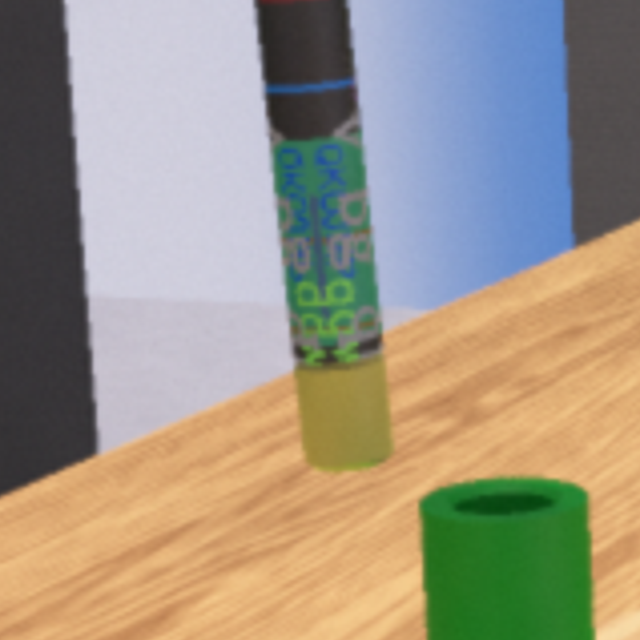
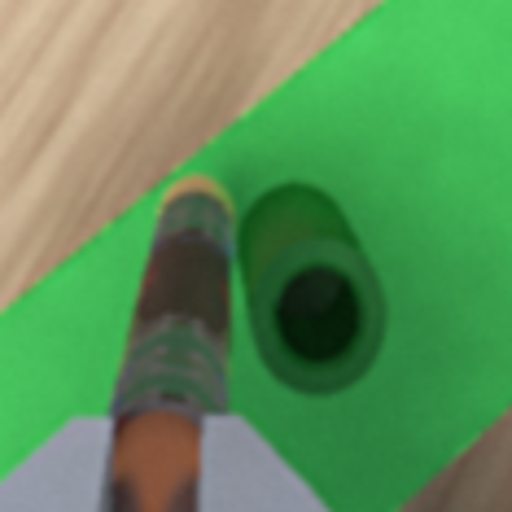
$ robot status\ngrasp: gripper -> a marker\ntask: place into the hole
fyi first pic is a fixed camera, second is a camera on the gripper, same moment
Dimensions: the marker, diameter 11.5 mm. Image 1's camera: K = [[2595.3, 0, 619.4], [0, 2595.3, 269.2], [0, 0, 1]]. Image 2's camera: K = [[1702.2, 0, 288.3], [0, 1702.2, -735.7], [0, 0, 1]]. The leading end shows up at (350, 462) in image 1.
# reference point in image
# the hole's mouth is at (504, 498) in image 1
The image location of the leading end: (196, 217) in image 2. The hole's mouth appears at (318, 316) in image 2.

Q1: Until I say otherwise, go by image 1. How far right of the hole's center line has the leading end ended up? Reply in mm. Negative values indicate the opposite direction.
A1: -18.8
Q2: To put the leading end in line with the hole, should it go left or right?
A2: Right
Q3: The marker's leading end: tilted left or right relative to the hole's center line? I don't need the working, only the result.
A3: Right
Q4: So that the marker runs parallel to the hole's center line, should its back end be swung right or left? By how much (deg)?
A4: 2.6 degrees right
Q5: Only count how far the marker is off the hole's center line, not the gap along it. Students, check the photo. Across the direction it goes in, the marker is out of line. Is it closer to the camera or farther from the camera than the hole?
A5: Farther
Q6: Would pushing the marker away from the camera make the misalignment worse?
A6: Yes
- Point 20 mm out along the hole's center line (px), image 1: (496, 338)
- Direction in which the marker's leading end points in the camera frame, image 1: [0.08, 0.98, 0.17]
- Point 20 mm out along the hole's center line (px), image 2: (331, 351)
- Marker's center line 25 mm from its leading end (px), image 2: (191, 251)
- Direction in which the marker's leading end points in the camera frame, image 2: [-0.03, 0.34, 0.94]
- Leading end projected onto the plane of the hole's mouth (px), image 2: (196, 214)
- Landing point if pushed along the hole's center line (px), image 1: (351, 479)
